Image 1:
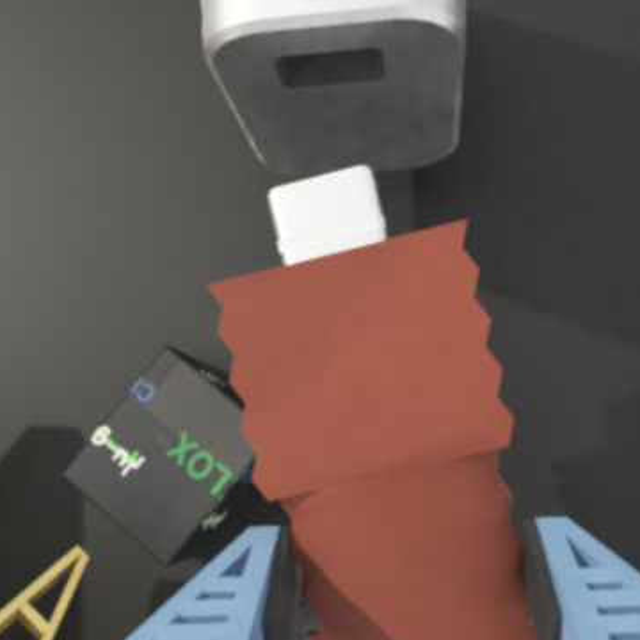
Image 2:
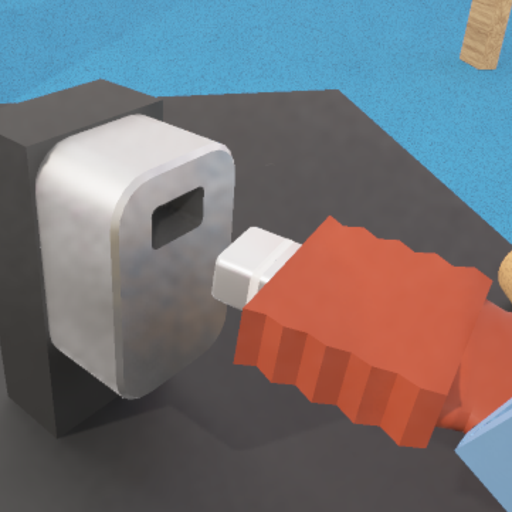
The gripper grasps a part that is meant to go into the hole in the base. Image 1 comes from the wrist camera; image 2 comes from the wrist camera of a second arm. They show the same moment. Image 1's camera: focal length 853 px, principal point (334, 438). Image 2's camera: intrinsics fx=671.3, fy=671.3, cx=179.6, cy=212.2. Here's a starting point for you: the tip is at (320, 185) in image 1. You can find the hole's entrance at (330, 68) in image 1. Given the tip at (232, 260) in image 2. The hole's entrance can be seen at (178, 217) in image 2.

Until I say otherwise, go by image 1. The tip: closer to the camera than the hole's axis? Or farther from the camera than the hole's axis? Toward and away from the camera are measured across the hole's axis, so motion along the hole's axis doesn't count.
farther
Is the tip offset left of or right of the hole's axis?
left
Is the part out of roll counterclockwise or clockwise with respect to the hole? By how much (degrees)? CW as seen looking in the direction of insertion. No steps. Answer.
2 degrees clockwise
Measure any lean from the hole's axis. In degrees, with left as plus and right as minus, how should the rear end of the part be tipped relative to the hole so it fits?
+11°
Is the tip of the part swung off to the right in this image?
No.
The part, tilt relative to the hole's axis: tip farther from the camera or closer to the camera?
closer
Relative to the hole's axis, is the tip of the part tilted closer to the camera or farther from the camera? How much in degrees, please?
3 degrees closer
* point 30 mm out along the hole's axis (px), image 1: (337, 255)
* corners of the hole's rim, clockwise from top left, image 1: (271, 57), (382, 46), (386, 79), (283, 88)
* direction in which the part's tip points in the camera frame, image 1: [-0.23, -0.97, 0.00]
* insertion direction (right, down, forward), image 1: [-0.04, -1.00, 0.05]
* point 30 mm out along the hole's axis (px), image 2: (288, 270)
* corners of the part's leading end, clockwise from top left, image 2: (216, 257), (253, 224), (246, 263), (210, 298)
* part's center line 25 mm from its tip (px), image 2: (345, 308)
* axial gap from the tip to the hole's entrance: 17.9 mm
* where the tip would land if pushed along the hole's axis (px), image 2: (170, 229)
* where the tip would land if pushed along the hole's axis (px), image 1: (316, 76)
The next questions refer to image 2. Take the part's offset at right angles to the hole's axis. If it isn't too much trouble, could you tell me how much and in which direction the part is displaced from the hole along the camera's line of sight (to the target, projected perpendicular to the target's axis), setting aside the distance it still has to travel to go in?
0.7 mm toward the camera
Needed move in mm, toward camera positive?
-0.7 mm
